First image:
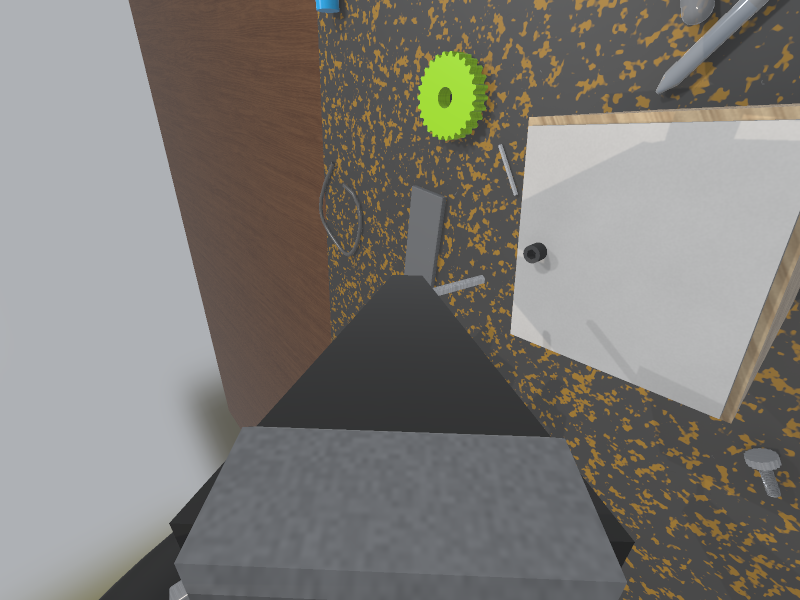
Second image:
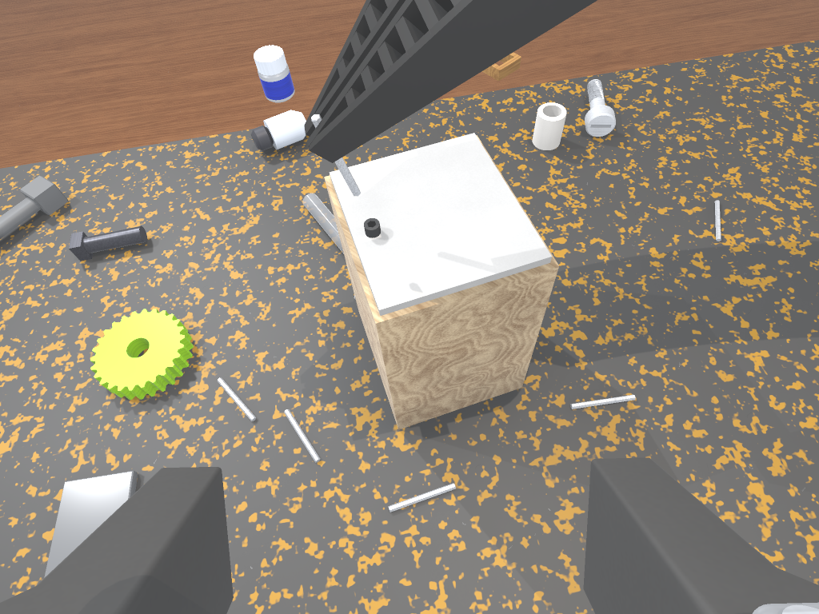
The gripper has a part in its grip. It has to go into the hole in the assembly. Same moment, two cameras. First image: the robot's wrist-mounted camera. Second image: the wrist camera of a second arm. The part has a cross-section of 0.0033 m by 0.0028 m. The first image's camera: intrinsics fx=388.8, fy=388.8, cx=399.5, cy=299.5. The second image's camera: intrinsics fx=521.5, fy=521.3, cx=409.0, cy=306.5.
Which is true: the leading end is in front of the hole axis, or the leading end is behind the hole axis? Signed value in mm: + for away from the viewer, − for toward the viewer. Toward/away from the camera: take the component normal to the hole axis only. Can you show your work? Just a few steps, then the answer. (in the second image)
The second image: leading end at [357, 193], hole at [371, 224]
The first image: leading end at [482, 279], hole at [531, 254]
Let g be the gap along the axis, d the offset away from the second image's camera, and s the offset to the right in the second image
s ≈ -3.5 mm
In the second image it looks 11.9 mm out along the axis: 0.67 g + 0.74 d + 0.01 s = 11.9
In the first image it looks 17.4 mm out along the axis: 0.57 g - 0.54 d - 0.62 s = 17.4
Solving: g = 22.6 mm, d = -4.3 mm
=> -4.3
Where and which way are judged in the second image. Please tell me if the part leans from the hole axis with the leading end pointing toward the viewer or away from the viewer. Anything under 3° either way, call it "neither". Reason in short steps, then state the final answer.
If it were straight, the part would be seen about 46° from end-on
It's seen about 45° from end-on
Its back end leans 46 - 45 = 1° toward the viewer, so its leading end points away from the viewer
=> neither
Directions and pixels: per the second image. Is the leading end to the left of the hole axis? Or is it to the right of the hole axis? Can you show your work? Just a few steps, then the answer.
Leading end at [357, 193], hole at [371, 224]
Gap along the axis ≈ 22.5 mm
Pushed straight in, it lands at [364, 233]
Its miss has a component of 8.4 px to the left
Scale that way ≈ 2.44 px/mm
Offset = 8.4 / 2.44 = 3.4 mm
=> left
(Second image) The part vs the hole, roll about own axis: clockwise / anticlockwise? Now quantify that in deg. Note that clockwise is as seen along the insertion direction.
Can't tell exactly from this view: probably between 16° clockwise and 12° anticlockwise. I'd look again from closer, or from another side.
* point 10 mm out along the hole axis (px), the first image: [515, 261]
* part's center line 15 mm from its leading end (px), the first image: [445, 289]
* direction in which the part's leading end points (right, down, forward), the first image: [0.88, -0.24, 0.41]
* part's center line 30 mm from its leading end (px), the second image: [324, 134]
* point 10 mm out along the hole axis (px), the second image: [368, 207]
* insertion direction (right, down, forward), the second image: [0.06, 0.54, 0.84]
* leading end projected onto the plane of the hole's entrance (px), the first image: [520, 262]
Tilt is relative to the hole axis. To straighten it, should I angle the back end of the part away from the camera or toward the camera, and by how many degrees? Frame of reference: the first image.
Toward the camera, 11 degrees
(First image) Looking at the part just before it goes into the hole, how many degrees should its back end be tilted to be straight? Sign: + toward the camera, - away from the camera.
+11°
